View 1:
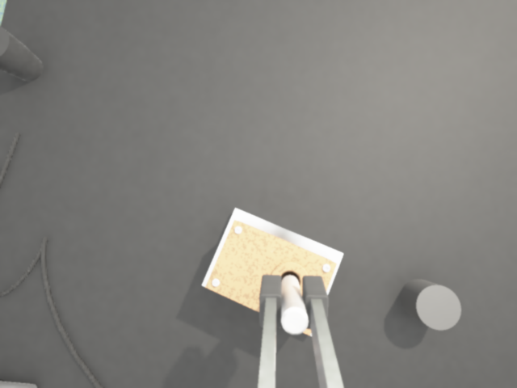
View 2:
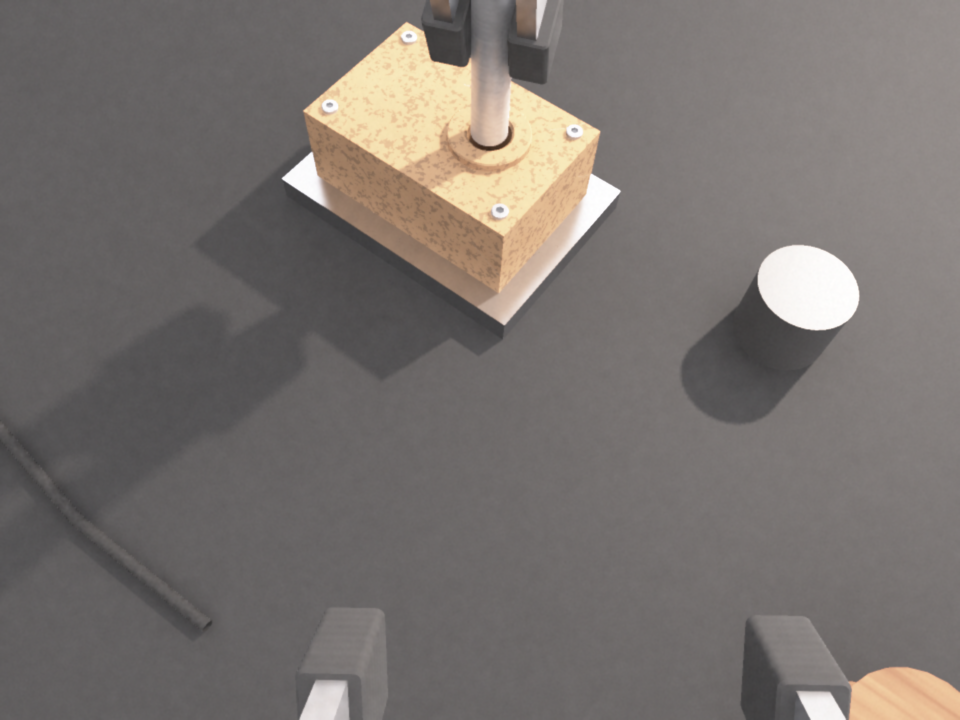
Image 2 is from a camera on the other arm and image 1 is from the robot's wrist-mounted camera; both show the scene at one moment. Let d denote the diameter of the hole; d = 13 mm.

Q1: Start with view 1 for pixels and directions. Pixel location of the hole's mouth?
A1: [289, 281]
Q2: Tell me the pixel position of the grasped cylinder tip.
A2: [289, 283]
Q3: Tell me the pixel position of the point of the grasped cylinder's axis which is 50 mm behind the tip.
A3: [293, 310]
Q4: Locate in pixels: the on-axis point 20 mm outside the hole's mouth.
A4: [290, 287]
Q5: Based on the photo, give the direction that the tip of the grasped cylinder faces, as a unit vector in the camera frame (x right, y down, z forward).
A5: [0.06, 0.08, 0.99]
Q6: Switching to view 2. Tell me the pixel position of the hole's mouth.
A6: [489, 131]
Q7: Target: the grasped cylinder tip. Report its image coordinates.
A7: [489, 133]
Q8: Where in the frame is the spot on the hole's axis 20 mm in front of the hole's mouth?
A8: [492, 78]
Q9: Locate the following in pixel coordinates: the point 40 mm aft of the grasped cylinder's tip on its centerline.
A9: [492, 25]
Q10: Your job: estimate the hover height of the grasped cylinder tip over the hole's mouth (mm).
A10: 0.4 mm
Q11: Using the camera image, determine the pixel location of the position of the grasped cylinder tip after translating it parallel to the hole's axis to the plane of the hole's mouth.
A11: [489, 134]
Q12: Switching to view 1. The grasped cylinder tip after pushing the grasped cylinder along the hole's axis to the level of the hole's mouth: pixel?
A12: [289, 283]
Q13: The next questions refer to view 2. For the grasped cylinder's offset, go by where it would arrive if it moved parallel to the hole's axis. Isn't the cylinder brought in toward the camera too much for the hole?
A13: Yes
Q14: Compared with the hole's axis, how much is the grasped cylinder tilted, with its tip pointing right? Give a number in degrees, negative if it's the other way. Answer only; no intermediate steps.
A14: 1
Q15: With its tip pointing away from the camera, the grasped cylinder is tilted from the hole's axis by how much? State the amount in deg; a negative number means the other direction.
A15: 3
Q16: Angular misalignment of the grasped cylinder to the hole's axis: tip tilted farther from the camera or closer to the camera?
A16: Farther
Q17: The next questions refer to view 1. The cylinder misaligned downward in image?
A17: Yes
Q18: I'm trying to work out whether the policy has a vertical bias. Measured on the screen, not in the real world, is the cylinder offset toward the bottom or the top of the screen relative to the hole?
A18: Bottom
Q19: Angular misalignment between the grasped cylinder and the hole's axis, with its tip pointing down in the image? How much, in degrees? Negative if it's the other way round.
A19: -4
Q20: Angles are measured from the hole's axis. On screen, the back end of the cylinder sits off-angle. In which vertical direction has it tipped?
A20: Down
